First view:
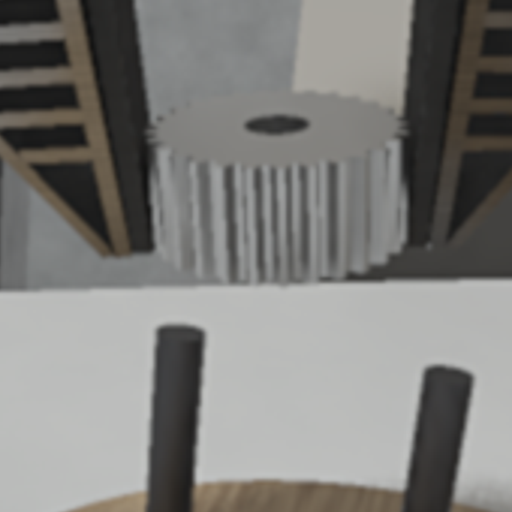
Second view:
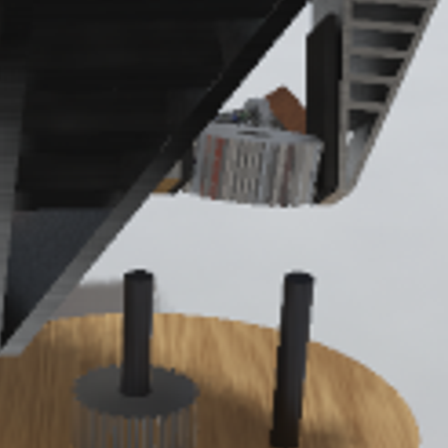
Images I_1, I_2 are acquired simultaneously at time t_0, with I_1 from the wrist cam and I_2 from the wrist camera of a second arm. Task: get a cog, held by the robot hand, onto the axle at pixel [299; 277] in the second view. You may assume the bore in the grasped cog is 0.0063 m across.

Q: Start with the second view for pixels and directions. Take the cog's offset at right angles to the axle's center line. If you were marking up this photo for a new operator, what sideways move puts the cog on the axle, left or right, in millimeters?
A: Right, 11.0 mm
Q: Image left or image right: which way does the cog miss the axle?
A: Image left
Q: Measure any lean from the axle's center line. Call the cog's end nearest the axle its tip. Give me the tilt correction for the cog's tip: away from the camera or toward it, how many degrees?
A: Away from the camera, 11°
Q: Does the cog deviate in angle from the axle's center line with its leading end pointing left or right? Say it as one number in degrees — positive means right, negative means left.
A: -4
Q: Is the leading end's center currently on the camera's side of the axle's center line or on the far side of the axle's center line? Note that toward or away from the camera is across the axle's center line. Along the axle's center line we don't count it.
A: far side
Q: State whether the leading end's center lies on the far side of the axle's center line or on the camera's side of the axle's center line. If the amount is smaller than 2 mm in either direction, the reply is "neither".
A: far side
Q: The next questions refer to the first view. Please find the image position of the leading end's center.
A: (279, 231)
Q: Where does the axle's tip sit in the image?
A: (181, 332)
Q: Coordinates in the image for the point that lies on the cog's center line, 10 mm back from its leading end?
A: (277, 133)
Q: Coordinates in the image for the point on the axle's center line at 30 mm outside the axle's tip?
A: (205, 51)
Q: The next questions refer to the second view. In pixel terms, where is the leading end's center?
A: (244, 194)
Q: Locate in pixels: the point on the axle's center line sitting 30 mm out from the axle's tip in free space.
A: (313, 116)
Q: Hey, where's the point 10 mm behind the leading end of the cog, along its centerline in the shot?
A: (252, 138)
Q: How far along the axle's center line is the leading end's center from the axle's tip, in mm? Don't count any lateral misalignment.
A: 13.9 mm
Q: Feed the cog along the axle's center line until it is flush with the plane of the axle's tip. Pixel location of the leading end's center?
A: (239, 265)
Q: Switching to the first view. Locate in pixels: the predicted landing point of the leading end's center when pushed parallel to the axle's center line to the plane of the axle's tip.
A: (266, 364)
